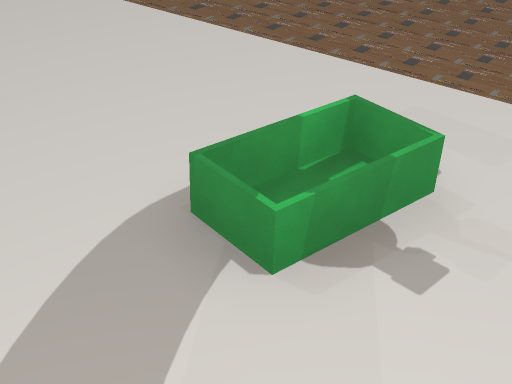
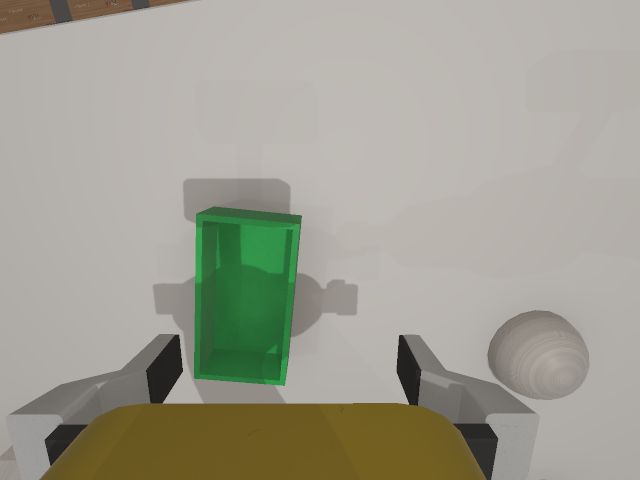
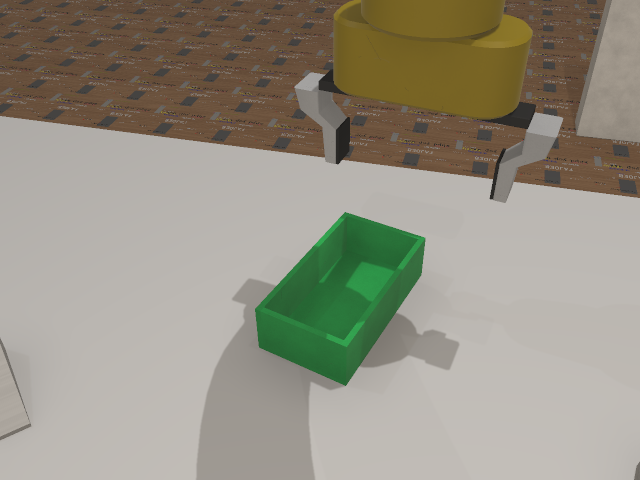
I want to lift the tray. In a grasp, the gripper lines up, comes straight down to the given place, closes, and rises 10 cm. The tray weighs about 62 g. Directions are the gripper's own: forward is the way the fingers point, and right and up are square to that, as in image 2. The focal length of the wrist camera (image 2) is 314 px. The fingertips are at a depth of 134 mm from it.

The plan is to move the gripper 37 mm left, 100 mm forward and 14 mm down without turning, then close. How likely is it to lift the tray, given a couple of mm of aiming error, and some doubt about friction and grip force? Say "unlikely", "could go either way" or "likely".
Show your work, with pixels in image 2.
Open fingertips: (189, 290) and (313, 290)
Their height above the table: 13 mm
Way in: clear.
The fingers overlap it by 23 mm from their tips.
Width at the pads: 66 mm
Once gripped, the pads press on it about 5° from head-on.
Weight: about 62 g
Center of mass: (250, 292), 2 mm horizontally from the middle of where it's gripped
The pads can hold that.
Answer: likely

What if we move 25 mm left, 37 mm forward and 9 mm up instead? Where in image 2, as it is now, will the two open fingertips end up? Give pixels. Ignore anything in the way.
(162, 296) and (335, 297)

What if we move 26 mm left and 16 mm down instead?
(125, 386) and (336, 386)
